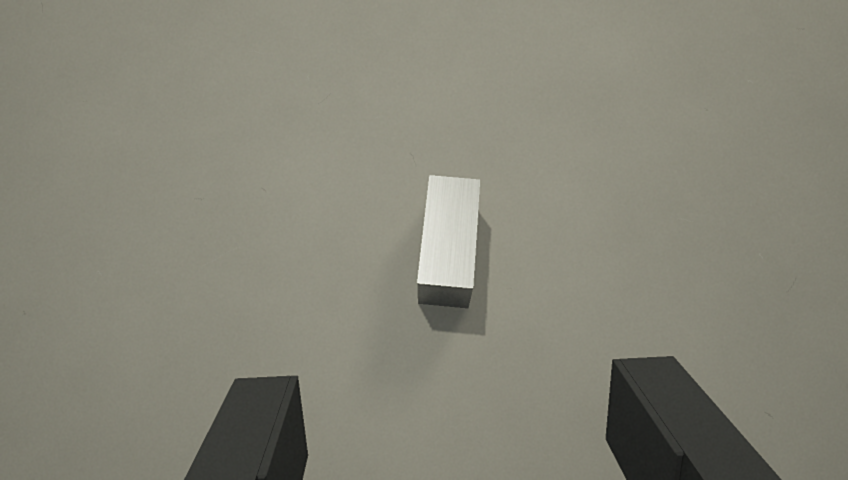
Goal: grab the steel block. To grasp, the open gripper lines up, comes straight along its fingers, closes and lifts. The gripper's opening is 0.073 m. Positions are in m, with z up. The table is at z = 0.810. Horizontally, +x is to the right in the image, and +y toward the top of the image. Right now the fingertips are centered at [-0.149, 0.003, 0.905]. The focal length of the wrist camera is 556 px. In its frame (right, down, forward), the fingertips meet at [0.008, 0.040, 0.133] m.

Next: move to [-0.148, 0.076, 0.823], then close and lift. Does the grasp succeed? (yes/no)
yes
